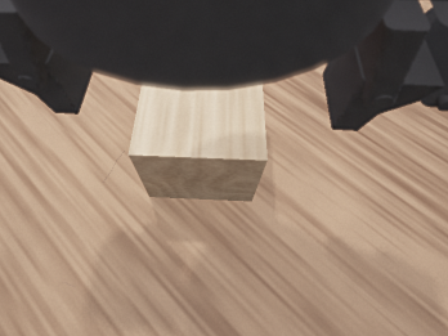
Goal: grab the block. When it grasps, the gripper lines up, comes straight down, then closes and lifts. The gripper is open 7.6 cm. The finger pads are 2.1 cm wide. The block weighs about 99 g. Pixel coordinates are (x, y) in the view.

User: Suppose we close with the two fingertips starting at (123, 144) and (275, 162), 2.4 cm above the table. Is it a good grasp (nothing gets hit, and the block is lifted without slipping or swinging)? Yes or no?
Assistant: Yes
